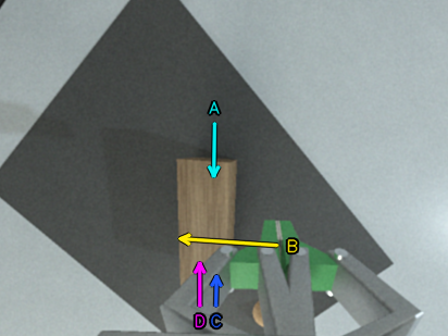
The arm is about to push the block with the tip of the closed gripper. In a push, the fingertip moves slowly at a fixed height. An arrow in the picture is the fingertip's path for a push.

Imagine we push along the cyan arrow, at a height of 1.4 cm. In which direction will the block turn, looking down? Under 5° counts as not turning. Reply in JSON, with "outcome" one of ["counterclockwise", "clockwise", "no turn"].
{"outcome": "no turn"}

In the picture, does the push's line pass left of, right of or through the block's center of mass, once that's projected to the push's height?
Through it

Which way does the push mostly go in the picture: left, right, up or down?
down
